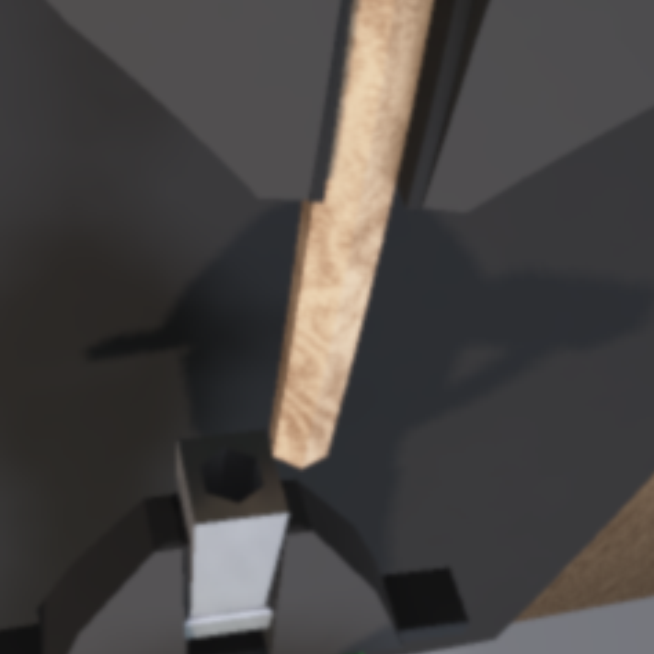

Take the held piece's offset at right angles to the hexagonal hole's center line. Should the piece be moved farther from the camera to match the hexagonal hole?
No
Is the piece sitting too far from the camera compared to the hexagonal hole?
Yes
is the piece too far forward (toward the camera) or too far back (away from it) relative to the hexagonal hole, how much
too far back, 3 mm
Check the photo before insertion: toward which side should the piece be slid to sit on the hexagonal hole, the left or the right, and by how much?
The left, 9 mm
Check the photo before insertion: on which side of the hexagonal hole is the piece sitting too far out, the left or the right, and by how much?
The right, 9 mm
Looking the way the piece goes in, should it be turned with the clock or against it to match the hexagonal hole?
Against it
